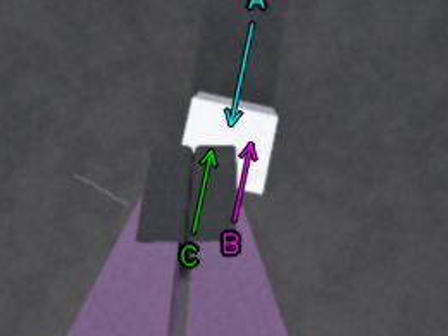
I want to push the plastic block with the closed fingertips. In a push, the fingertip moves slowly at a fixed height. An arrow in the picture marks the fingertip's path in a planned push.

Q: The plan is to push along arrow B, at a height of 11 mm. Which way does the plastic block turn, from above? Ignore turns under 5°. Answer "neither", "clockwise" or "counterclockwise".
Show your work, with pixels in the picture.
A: The push goes from [234, 220] to [251, 144].
In the picture, it goes mostly up.
The center of mass is at [228, 138].
The push's line passes right of the center of mass.
Pushing up, right of the center of mass, turns it counterclockwise.
Answer: counterclockwise
